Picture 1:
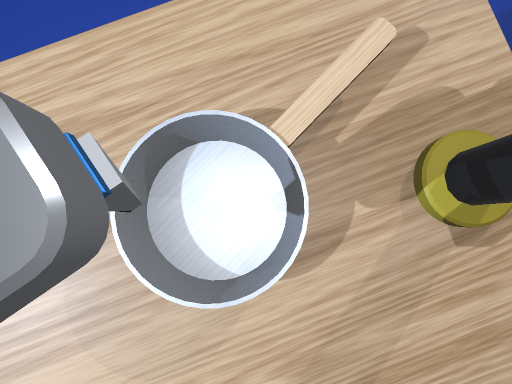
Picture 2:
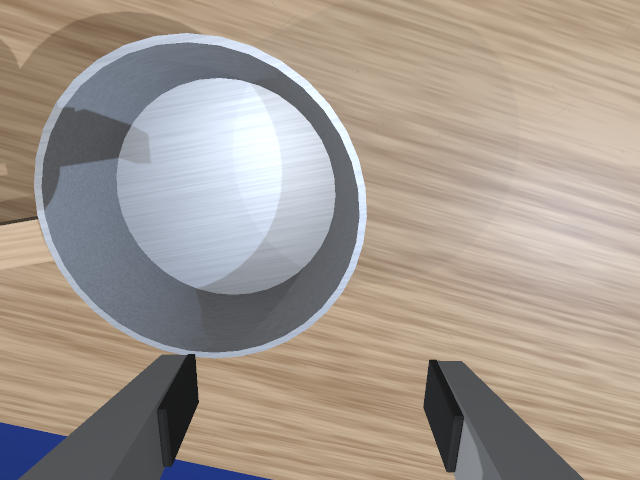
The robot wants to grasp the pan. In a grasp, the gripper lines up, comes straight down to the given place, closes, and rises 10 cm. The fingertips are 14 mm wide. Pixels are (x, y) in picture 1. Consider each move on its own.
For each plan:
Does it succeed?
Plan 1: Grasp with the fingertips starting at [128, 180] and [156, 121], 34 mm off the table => No.
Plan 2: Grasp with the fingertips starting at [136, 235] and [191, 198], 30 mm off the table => No.
